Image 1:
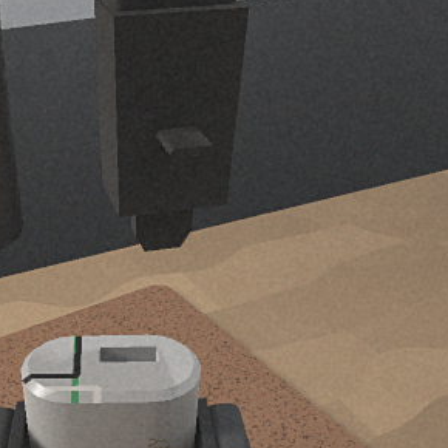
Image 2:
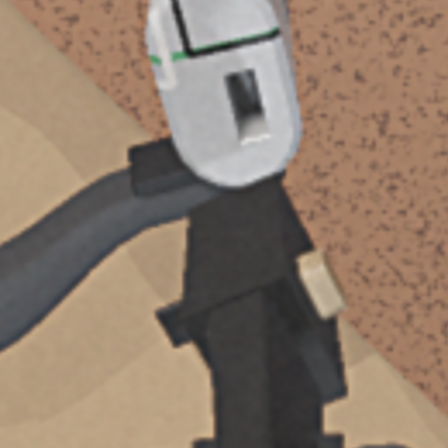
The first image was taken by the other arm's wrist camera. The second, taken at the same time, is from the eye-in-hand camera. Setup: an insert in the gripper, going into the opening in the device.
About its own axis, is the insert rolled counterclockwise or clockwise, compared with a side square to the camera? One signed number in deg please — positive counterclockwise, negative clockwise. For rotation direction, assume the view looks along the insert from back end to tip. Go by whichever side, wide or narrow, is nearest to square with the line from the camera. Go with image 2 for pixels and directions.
+22
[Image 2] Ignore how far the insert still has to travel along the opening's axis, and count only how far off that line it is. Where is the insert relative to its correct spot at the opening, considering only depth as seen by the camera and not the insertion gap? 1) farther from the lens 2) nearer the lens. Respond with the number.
1
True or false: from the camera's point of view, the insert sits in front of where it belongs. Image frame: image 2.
False
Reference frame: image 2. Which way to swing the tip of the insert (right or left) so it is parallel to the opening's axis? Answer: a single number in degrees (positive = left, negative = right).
0
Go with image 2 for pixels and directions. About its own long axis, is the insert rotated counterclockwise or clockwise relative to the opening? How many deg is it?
Counterclockwise, 12 degrees
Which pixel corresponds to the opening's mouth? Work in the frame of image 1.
(128, 353)
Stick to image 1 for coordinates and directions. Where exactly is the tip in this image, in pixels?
(160, 246)
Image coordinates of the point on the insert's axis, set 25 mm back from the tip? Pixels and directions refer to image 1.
(167, 30)
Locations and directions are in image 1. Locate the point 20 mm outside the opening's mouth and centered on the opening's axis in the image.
(129, 225)
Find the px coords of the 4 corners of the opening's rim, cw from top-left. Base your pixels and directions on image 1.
(100, 346), (156, 345), (158, 360), (100, 361)
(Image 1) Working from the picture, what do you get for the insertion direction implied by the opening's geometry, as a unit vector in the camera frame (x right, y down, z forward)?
[0.02, 0.80, 0.61]
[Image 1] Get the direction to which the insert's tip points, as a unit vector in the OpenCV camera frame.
[0.02, 0.80, 0.60]
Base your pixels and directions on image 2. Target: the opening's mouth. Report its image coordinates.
(247, 106)
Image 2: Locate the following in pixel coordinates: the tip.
(258, 209)
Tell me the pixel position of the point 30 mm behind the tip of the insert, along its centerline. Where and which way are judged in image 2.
(266, 374)
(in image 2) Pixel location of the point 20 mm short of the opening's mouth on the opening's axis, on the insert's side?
(250, 188)
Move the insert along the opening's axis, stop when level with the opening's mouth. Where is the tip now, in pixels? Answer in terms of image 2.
(255, 138)
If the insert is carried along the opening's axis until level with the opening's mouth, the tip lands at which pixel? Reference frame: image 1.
(156, 353)
